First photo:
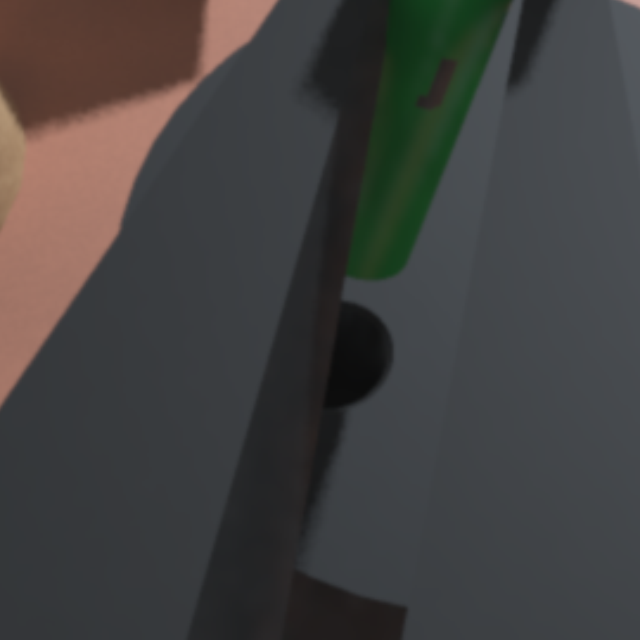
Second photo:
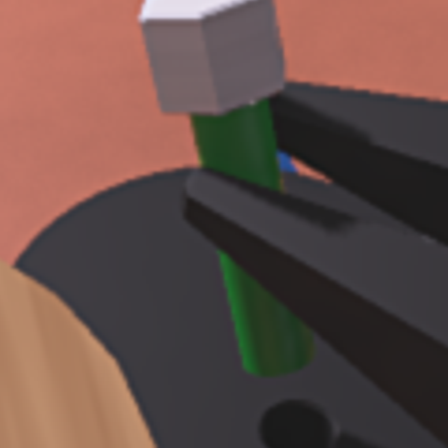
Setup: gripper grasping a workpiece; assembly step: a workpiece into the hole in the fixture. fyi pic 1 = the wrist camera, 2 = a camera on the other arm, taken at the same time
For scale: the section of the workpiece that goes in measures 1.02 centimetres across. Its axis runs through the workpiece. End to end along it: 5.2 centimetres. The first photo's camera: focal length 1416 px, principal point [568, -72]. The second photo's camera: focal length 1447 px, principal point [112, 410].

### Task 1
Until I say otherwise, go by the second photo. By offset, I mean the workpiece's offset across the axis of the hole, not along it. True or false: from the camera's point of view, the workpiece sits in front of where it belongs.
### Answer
False

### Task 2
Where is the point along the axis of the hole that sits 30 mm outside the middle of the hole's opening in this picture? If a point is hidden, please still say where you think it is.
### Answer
[321, 291]

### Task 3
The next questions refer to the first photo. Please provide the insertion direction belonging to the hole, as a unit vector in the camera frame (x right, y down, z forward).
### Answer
[-0.09, 0.70, 0.70]

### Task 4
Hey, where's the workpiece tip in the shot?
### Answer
[356, 242]

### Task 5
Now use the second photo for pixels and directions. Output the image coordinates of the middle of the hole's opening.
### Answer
[299, 431]

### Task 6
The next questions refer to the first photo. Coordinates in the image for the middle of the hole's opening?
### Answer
[332, 354]

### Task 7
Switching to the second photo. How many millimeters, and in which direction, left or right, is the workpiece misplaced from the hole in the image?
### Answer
4.2 mm, left

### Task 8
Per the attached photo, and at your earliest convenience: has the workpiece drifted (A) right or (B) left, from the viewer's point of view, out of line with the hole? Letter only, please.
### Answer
B

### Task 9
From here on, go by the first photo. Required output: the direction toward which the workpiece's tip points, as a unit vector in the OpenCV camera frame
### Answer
[-0.35, 0.86, 0.38]

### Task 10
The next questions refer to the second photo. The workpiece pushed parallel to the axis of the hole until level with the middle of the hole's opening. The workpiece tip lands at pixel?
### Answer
[272, 412]

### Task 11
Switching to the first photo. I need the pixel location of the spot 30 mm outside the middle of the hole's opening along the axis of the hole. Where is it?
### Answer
[323, 173]

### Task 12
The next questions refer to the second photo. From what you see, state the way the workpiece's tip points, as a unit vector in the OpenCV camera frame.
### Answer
[0.23, 0.84, 0.49]

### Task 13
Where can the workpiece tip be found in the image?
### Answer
[279, 357]

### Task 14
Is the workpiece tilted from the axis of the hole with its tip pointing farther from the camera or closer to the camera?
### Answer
Closer

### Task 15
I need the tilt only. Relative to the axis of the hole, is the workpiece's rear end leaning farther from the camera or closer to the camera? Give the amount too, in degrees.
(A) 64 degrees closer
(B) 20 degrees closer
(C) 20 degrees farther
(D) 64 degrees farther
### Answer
C

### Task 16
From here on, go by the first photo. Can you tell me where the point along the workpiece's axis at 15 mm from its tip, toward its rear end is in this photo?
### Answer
[406, 112]

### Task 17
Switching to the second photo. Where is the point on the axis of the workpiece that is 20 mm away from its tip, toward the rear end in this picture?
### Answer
[252, 228]

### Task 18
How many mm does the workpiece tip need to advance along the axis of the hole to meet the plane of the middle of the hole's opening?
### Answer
12.6 mm

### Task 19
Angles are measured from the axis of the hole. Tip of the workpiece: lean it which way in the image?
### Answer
Left

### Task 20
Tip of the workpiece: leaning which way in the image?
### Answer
Right

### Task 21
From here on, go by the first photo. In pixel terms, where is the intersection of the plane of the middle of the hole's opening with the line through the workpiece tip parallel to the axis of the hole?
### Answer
[358, 312]

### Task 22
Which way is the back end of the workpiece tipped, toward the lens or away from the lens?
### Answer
Away from the lens

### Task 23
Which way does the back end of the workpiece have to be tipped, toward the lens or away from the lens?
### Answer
Toward the lens
